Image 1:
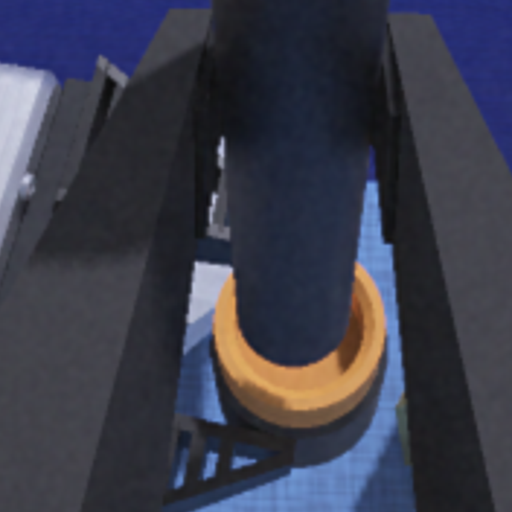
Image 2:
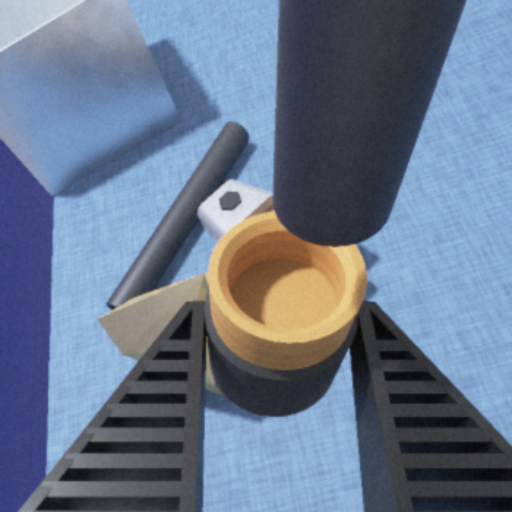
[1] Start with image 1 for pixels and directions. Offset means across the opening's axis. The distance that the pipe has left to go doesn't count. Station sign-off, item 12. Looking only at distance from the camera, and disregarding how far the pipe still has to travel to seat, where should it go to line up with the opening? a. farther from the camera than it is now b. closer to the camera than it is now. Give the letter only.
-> a
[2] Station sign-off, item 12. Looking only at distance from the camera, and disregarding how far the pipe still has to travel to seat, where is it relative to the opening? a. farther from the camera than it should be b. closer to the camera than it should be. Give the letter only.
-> b
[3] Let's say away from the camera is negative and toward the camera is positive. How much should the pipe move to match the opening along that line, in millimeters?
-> -4.7 mm
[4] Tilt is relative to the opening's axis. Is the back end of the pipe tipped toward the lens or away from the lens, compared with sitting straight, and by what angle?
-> Away from the lens, 2.7°
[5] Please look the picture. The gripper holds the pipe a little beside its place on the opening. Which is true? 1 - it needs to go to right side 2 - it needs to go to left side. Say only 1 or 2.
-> 1
